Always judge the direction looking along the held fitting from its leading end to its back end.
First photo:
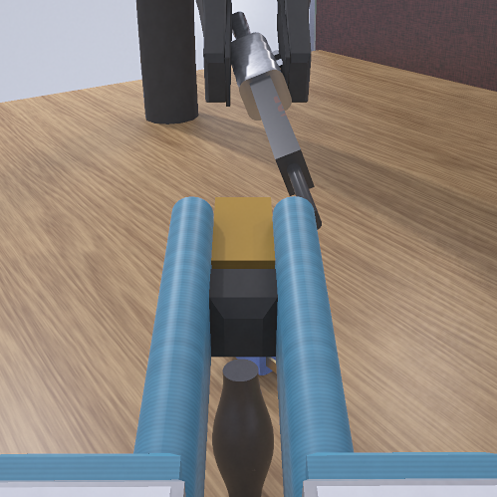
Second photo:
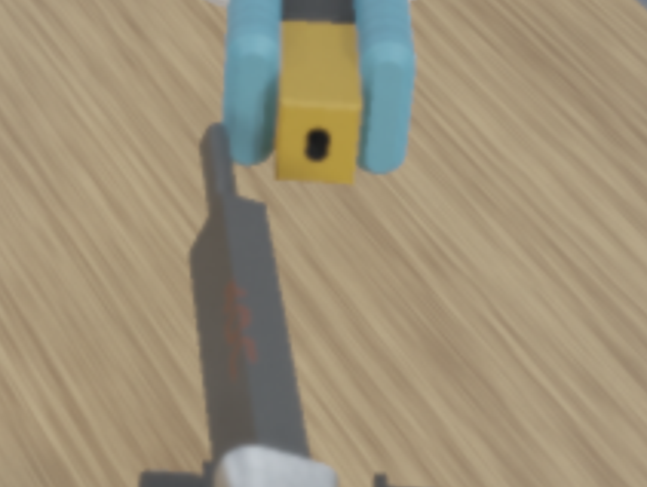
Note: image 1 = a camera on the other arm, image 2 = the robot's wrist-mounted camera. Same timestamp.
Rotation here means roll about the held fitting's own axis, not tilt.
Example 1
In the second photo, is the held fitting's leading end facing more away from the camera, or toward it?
away

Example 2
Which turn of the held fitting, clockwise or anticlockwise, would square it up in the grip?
clockwise

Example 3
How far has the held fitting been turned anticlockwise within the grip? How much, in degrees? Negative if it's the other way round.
20
